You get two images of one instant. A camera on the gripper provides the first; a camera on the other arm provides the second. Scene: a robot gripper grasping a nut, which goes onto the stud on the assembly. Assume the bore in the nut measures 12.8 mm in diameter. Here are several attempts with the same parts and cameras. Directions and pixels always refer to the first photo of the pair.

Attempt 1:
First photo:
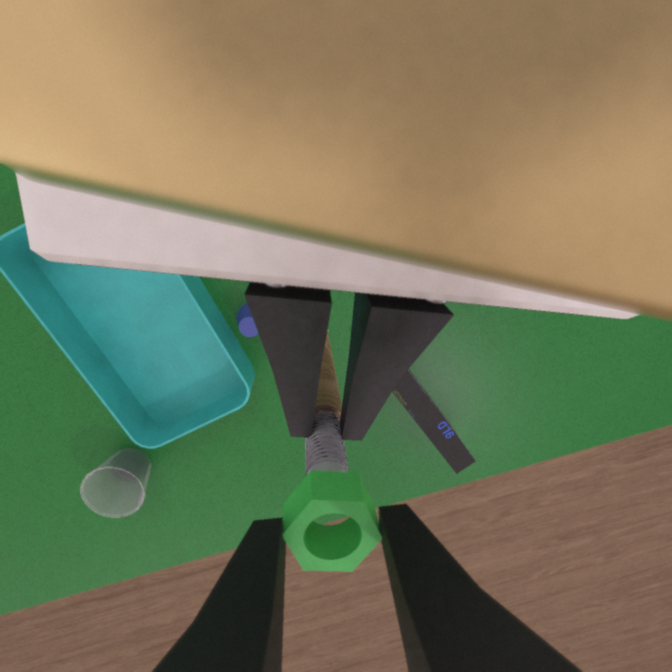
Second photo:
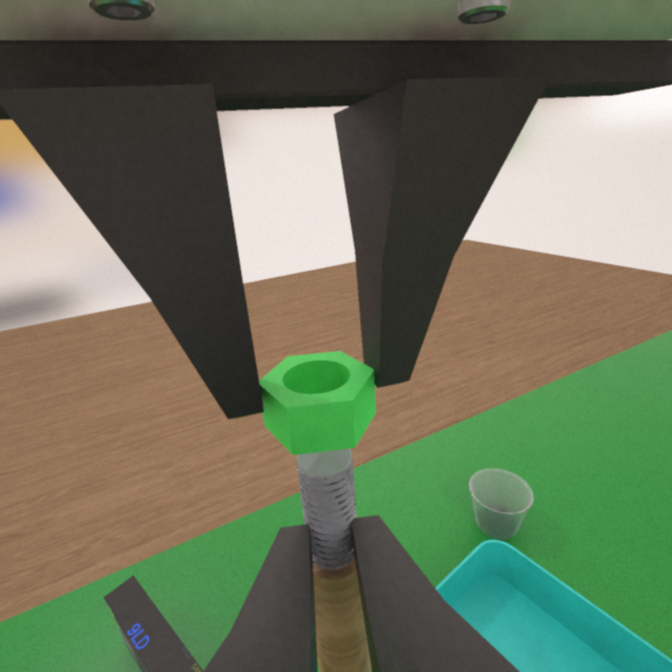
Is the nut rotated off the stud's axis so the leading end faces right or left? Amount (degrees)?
0°
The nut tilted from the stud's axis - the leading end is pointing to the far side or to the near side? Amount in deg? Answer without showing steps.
0°
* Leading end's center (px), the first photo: (329, 503)

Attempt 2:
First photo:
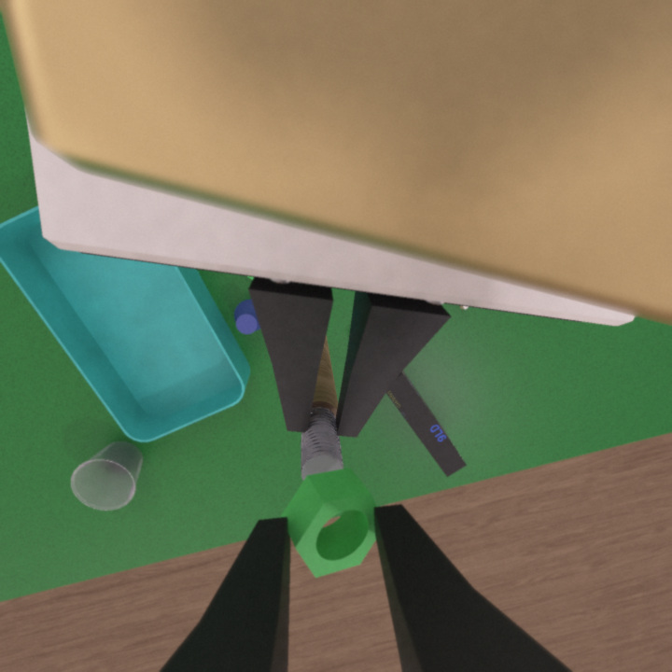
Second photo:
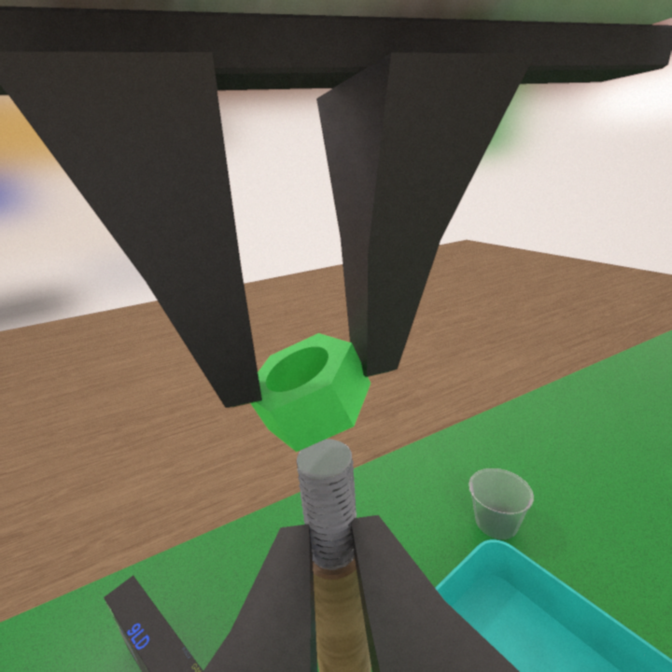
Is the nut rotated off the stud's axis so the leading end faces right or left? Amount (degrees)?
20° left
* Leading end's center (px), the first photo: (324, 505)

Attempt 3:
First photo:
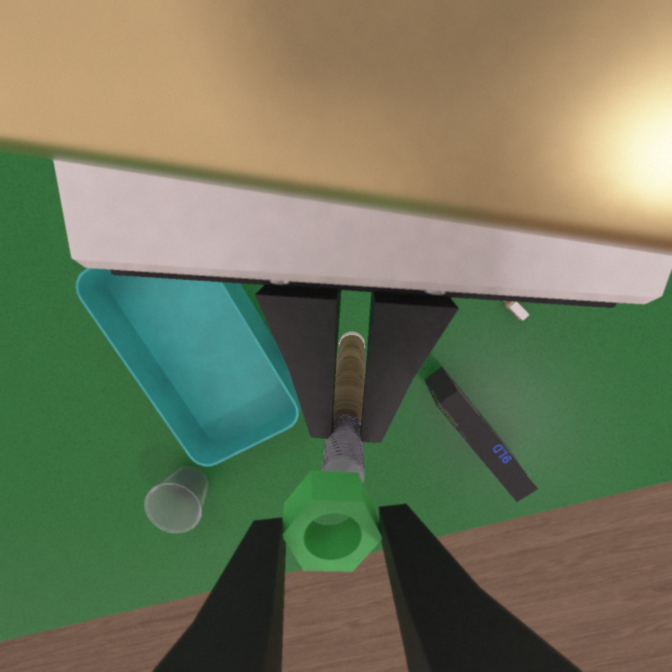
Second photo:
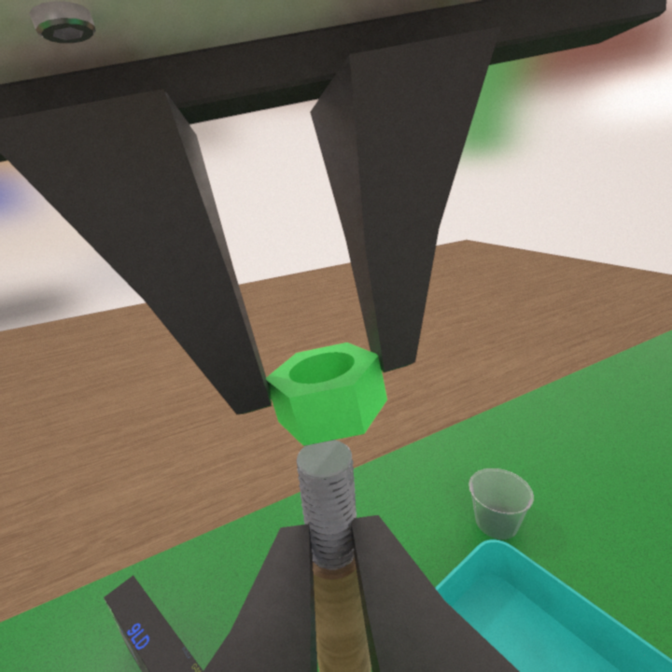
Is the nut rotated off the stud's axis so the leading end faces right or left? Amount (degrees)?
8° left
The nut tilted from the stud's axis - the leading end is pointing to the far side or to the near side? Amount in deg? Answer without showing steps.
3° to the near side
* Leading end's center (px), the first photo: (329, 503)

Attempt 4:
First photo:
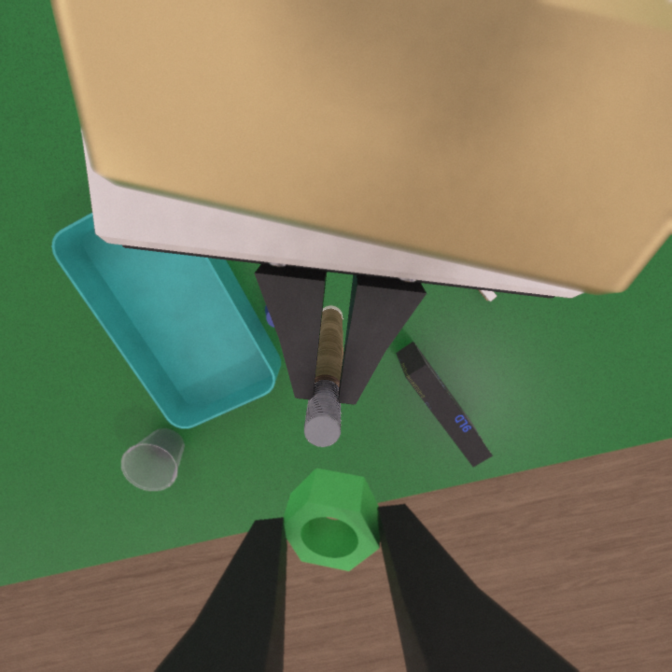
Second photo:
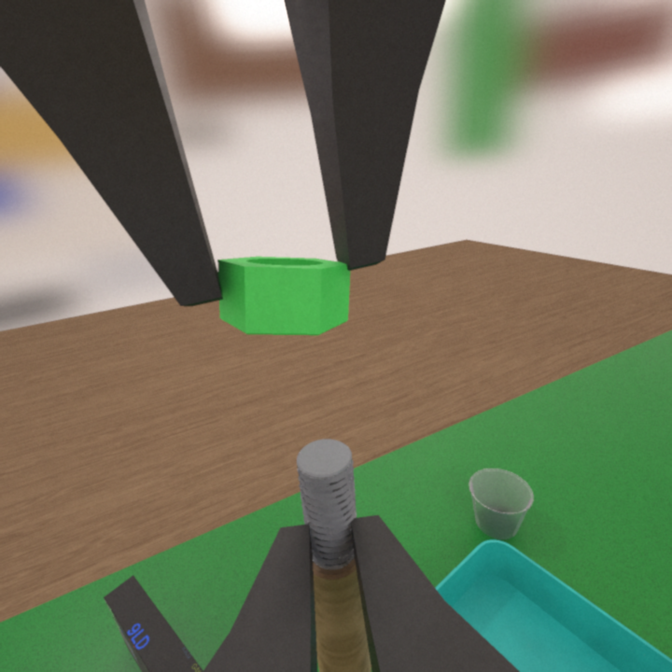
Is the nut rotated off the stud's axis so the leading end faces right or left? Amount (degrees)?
7° right
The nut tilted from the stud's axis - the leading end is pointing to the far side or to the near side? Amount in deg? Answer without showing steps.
7° to the near side
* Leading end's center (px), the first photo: (335, 501)
